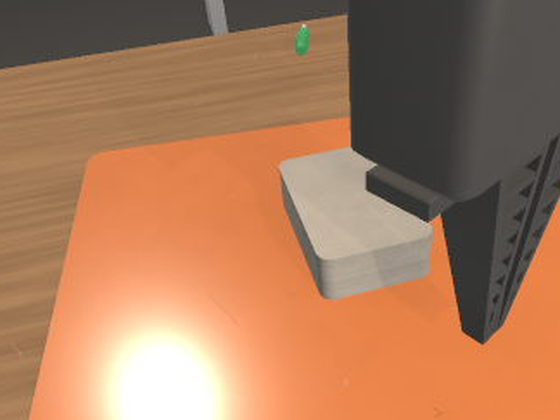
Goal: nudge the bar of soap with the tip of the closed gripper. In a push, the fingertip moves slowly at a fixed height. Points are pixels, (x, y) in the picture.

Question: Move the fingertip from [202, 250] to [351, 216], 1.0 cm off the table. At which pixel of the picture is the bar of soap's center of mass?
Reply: [350, 214]

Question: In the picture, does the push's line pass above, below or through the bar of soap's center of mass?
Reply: Through it

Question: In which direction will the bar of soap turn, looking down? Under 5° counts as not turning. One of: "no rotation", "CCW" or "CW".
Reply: no rotation
